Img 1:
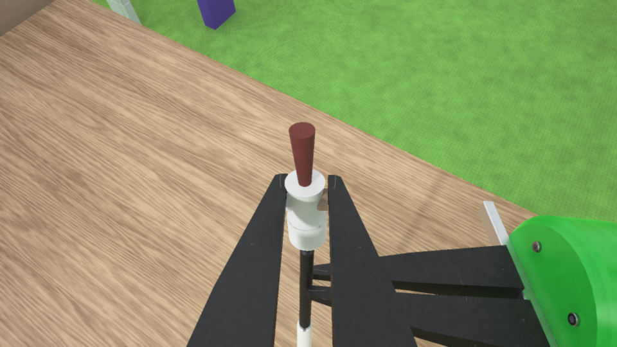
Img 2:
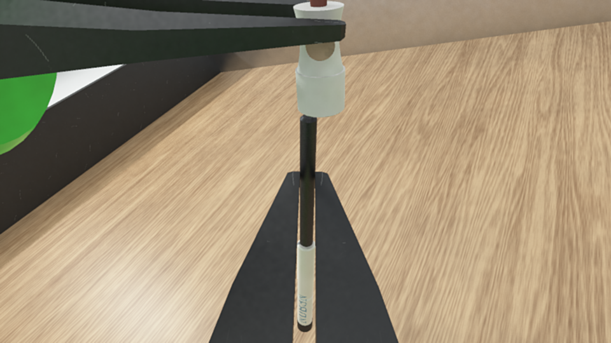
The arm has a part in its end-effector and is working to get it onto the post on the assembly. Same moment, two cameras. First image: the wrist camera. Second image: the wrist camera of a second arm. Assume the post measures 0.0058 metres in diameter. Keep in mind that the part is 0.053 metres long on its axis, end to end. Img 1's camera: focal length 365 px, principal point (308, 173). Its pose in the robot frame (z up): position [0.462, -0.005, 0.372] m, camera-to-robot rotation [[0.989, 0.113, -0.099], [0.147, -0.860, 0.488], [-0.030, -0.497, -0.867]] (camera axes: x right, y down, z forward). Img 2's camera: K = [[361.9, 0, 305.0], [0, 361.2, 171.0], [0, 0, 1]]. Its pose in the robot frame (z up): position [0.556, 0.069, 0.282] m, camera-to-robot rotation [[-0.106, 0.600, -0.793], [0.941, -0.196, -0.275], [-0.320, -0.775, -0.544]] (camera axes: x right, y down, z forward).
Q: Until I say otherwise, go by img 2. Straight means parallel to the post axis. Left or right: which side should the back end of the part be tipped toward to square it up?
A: Right

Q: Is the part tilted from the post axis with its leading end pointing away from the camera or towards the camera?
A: towards

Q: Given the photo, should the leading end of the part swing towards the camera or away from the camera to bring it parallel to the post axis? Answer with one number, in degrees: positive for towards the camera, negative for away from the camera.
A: -3
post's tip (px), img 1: (307, 248)
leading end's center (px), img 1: (307, 235)
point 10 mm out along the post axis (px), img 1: (307, 231)
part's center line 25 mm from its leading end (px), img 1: (305, 193)
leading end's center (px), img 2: (321, 107)
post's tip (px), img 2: (308, 115)
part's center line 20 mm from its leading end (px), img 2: (319, 44)
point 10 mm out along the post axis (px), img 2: (309, 87)
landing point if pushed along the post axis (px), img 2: (320, 116)
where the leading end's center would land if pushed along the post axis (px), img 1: (307, 240)
